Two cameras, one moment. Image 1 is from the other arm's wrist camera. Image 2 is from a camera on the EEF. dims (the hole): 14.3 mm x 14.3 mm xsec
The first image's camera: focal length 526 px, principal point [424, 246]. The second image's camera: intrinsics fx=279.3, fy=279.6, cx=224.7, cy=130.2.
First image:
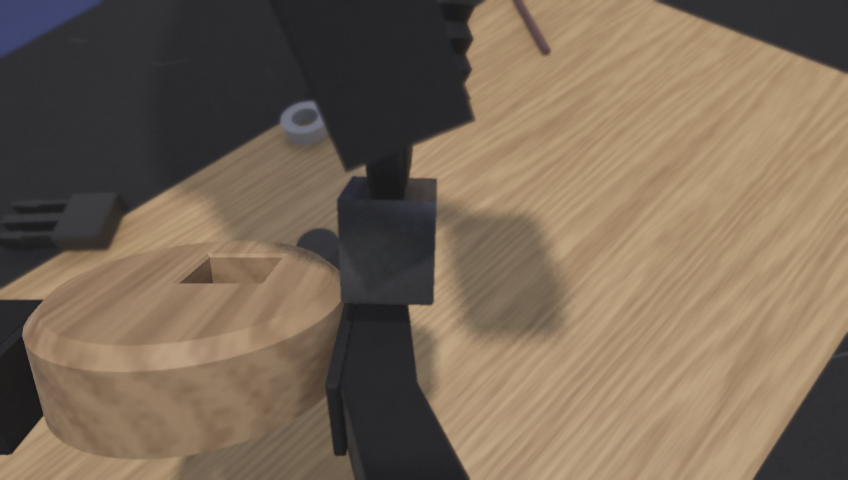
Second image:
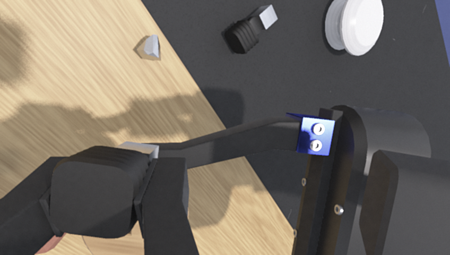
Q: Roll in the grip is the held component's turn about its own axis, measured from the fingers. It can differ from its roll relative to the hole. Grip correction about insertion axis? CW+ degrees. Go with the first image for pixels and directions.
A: -8°
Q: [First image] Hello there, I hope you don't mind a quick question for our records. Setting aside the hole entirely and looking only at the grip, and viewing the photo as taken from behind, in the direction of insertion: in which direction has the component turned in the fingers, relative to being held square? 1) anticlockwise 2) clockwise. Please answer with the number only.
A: 2
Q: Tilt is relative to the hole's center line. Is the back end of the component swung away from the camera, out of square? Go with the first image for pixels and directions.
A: No
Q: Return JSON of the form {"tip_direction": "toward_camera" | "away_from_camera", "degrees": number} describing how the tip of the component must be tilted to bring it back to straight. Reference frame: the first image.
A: {"tip_direction": "toward_camera", "degrees": 3}
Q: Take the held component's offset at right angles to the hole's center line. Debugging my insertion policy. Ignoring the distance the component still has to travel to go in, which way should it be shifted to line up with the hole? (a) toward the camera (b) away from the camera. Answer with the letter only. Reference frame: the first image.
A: b
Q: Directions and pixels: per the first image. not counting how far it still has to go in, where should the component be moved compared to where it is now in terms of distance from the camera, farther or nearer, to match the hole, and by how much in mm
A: farther, 16.6 mm
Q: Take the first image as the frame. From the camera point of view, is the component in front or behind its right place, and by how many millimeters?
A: In front, 16.6 mm
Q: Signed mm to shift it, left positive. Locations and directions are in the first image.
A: 26.3 mm
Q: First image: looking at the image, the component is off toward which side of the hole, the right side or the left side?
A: the right side
